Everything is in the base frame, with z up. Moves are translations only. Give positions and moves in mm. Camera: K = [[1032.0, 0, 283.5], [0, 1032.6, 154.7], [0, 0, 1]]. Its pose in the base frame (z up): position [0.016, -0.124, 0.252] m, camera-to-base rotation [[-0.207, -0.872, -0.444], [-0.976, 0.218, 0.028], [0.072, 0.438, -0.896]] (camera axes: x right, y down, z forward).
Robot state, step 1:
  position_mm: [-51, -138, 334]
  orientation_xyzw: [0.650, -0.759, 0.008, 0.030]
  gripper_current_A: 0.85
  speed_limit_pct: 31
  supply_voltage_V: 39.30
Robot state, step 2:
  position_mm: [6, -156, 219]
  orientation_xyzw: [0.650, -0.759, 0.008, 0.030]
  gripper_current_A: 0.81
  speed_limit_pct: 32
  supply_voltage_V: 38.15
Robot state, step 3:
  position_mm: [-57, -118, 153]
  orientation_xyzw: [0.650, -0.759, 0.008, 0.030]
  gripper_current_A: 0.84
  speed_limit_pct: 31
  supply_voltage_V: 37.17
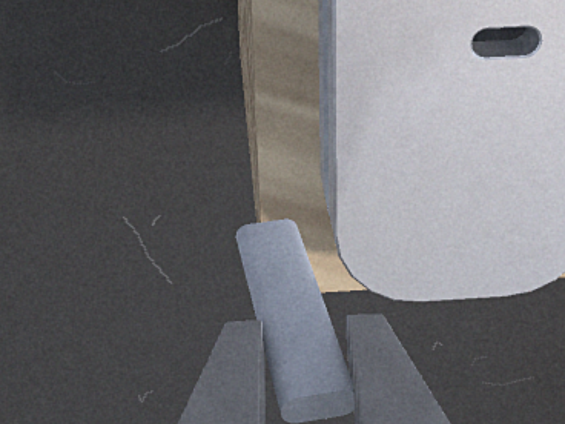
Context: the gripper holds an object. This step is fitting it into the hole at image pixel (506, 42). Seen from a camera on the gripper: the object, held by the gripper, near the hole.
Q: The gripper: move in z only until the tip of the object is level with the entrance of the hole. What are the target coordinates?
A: [-57, -118, 151]
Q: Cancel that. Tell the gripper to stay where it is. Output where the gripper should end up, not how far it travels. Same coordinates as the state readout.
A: [-57, -118, 153]
